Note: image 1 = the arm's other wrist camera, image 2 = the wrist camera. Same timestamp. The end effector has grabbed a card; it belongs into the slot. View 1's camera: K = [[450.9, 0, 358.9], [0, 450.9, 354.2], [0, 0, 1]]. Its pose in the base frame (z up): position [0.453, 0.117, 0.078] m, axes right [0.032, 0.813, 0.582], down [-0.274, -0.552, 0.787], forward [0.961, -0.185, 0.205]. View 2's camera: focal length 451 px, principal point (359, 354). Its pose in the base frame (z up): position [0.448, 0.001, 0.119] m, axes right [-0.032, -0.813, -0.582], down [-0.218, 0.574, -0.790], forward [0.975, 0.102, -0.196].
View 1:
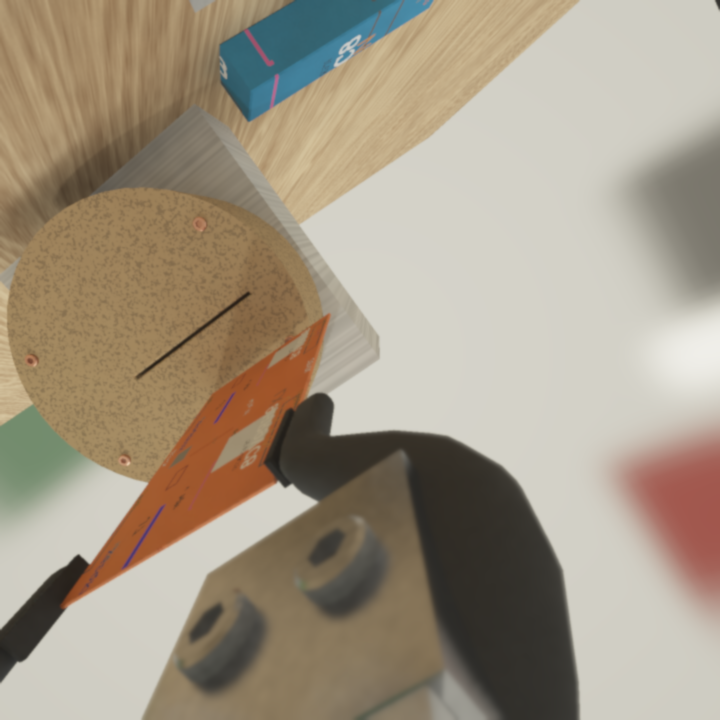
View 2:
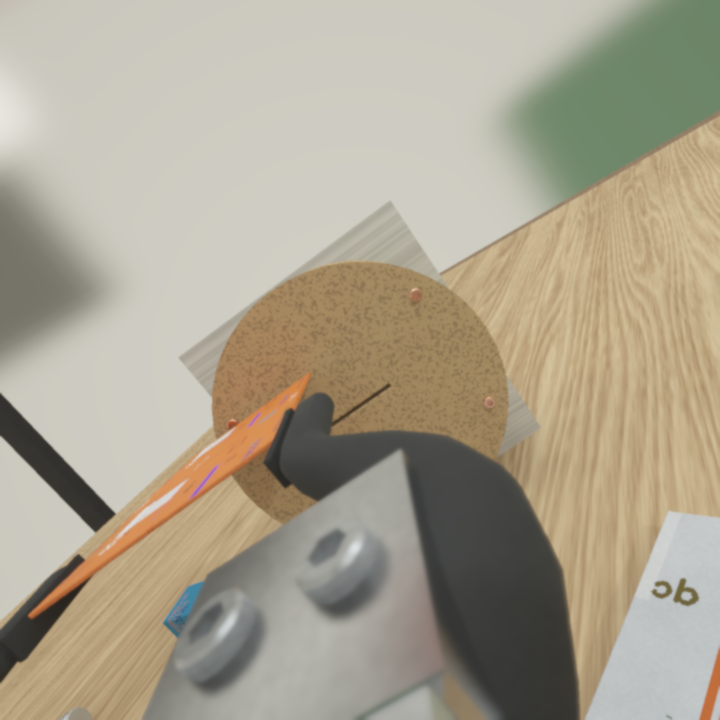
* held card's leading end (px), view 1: (269, 355)
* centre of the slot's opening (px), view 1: (190, 336)
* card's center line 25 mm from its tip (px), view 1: (250, 389)
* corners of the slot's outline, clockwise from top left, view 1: (136, 375), (246, 292), (248, 295), (138, 378)
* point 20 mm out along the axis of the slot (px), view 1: (165, 351)
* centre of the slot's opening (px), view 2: (330, 426)
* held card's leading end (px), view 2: (250, 416)
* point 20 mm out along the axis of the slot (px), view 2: (328, 449)
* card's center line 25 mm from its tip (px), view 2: (234, 434)
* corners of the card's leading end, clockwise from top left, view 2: (193, 456), (306, 374), (308, 376), (194, 458)
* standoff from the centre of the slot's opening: 4 mm
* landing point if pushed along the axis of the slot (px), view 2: (252, 413)
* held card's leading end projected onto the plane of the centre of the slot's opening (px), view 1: (271, 352)
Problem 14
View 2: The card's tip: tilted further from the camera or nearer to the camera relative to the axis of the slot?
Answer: further
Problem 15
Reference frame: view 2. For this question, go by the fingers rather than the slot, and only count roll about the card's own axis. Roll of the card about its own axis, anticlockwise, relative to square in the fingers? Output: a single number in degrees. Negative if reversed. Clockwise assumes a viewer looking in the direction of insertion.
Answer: 1
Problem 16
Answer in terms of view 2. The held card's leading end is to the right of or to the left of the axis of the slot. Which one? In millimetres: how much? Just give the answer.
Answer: left, 29 mm
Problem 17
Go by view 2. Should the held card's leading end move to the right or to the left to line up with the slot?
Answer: right
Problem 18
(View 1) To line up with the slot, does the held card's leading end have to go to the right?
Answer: no
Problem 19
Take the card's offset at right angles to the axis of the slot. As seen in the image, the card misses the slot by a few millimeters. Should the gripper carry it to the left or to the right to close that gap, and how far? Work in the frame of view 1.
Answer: To the left, 29 mm
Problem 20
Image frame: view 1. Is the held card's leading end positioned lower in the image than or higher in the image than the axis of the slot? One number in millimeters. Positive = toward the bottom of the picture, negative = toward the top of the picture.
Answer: 6
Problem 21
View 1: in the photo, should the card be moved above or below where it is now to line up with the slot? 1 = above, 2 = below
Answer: 1
